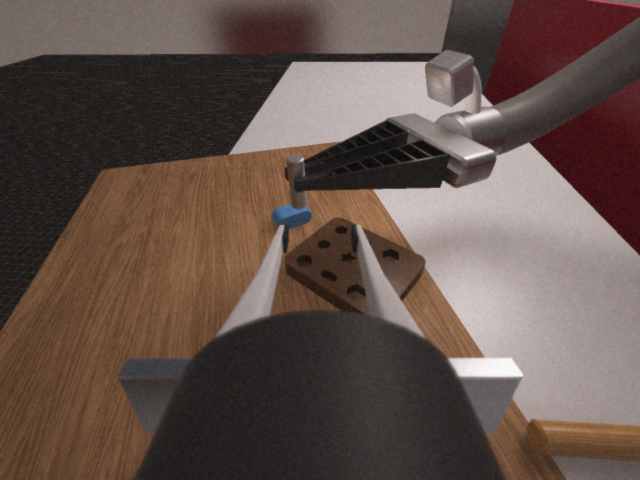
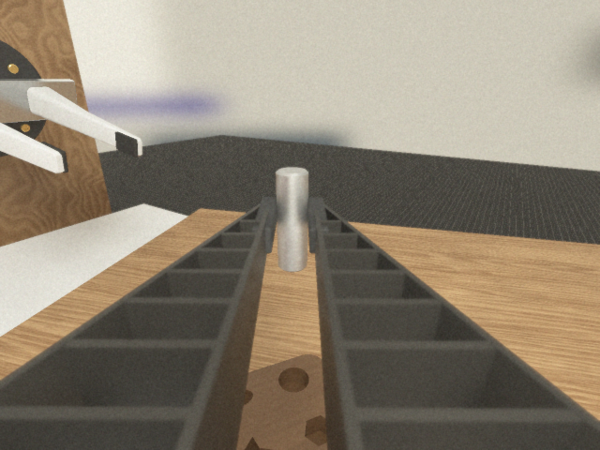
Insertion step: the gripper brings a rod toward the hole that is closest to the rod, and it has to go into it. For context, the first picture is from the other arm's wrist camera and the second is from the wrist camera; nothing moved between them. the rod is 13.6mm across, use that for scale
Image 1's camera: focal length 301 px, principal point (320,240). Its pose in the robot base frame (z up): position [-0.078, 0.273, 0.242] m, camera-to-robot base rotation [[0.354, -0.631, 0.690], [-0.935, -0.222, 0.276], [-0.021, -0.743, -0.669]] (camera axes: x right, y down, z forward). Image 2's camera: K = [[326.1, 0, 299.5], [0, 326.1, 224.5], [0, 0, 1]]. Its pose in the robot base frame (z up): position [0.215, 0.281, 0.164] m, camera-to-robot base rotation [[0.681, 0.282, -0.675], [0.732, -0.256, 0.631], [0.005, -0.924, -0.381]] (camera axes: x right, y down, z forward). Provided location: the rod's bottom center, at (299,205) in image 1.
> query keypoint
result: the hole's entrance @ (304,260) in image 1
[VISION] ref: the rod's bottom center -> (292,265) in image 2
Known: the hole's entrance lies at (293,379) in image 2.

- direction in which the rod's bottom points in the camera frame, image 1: [0.02, 0.74, 0.67]
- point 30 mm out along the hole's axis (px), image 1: (302,238)
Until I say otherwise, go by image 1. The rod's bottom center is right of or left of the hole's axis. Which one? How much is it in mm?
0.8 mm left
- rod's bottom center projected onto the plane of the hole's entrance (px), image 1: (303,261)
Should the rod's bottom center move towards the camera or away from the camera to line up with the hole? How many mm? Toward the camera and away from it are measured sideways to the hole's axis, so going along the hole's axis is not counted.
0.8 mm away
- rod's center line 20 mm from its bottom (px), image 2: (292,225)
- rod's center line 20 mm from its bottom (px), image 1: (297,185)
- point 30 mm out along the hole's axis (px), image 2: (293,335)
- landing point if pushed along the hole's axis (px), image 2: (293,377)
